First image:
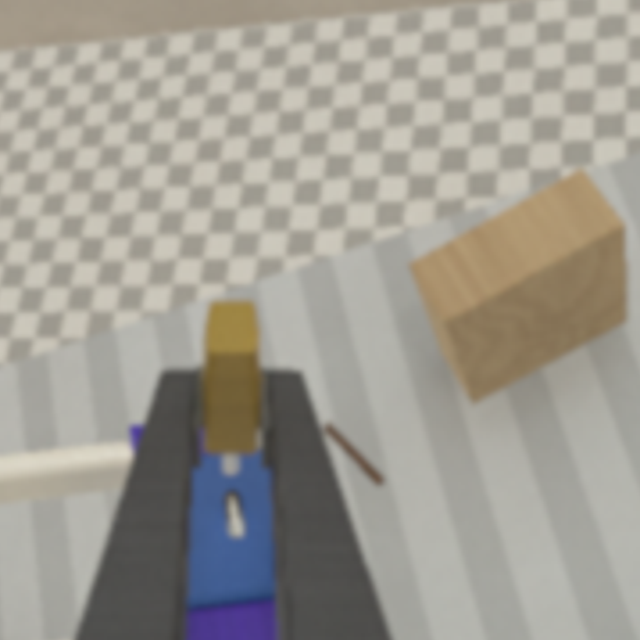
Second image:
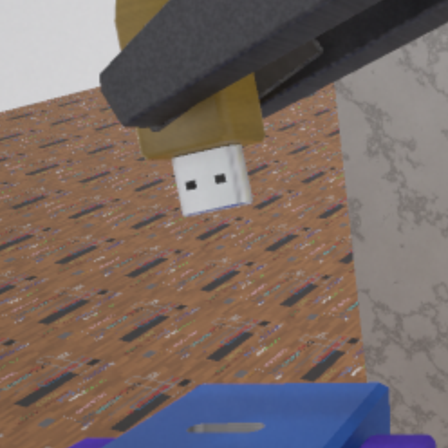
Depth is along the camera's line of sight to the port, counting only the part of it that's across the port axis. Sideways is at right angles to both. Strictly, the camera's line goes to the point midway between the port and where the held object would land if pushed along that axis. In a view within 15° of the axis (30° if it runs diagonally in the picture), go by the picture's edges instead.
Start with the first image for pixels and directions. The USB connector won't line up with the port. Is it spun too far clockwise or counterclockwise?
It's spun 8.0° too far clockwise.

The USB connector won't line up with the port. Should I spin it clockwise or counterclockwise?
Spin it 8.0° counterclockwise.

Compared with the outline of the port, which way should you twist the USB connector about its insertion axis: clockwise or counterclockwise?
Twist it counterclockwise.

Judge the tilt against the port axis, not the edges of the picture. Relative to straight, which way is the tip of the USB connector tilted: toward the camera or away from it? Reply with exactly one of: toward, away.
toward

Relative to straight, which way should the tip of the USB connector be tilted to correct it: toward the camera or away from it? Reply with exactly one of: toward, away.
away
